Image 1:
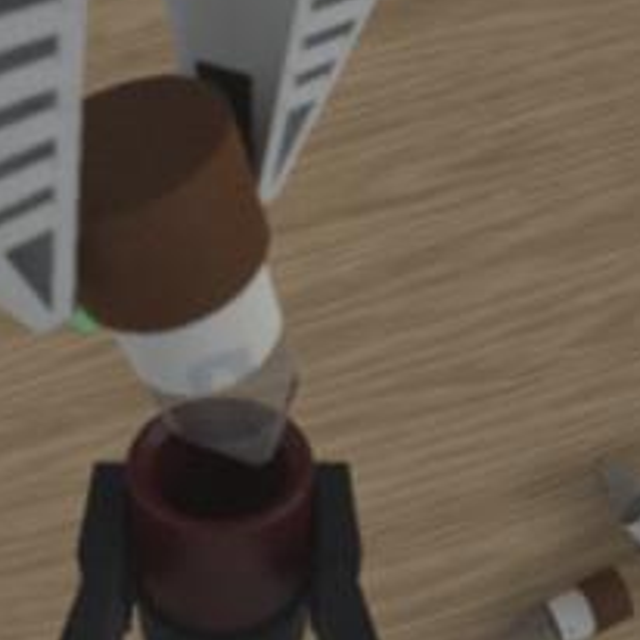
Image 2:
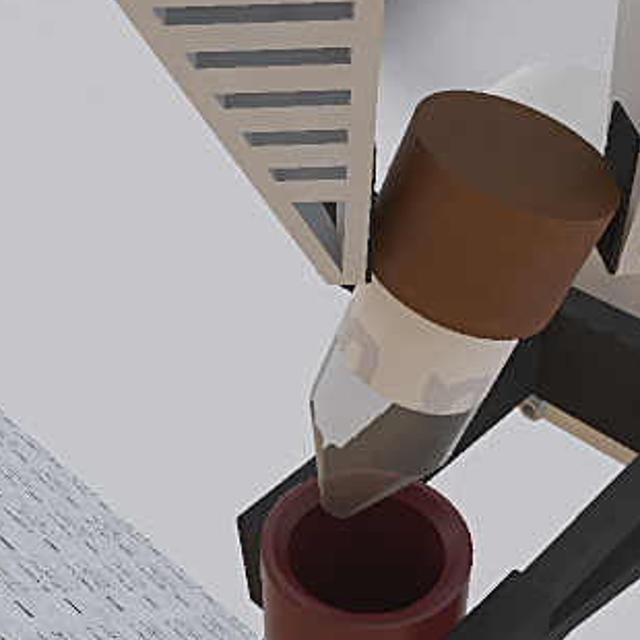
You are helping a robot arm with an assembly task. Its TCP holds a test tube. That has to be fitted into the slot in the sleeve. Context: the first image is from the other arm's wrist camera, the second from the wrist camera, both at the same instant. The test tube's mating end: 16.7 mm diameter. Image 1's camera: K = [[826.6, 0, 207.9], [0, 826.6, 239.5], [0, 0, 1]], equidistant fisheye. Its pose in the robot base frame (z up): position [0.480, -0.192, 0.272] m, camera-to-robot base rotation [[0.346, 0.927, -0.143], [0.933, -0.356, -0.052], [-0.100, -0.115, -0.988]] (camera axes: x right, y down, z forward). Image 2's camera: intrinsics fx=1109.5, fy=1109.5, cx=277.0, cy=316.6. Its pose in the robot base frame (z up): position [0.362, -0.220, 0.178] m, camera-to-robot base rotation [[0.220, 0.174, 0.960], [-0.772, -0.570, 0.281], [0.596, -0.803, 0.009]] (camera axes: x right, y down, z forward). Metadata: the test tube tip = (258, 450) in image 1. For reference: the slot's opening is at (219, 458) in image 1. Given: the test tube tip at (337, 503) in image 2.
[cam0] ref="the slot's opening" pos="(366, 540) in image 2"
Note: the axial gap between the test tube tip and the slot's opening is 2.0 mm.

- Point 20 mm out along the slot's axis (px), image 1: (216, 339)
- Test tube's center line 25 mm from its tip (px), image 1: (202, 328)
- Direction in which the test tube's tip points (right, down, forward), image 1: [0.28, 0.70, 0.65]
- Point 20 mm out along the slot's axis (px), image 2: (371, 410)
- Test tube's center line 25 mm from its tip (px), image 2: (415, 352)
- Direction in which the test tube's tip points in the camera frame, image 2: [-0.29, 0.73, 0.62]
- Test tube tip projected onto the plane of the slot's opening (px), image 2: (337, 515)
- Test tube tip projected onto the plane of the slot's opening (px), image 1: (258, 460)
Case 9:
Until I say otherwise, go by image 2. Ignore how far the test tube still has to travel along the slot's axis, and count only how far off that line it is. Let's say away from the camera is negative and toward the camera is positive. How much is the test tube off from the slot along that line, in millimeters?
-3.8 mm
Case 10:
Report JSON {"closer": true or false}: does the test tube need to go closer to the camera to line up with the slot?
{"closer": true}
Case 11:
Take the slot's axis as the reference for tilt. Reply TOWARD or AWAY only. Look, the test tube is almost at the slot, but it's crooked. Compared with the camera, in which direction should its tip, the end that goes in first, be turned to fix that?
TOWARD
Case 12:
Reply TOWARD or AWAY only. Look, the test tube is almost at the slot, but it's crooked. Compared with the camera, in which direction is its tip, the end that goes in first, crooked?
AWAY
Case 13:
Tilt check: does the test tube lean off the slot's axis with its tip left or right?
Left
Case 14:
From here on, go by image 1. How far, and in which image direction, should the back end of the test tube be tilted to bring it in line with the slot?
15° to the right
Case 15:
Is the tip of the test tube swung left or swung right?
It's swung right.
